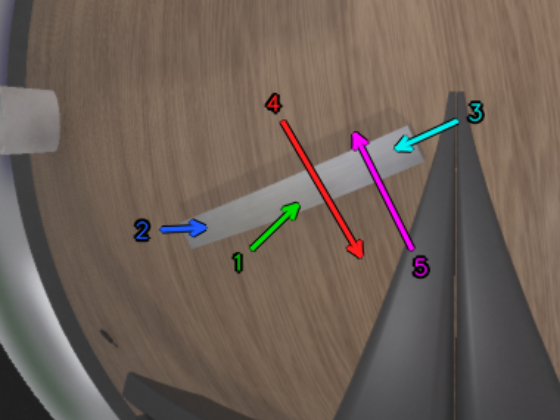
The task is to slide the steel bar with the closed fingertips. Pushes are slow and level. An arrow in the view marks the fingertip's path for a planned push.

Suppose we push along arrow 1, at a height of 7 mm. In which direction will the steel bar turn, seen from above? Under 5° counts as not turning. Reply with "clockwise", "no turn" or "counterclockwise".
no turn
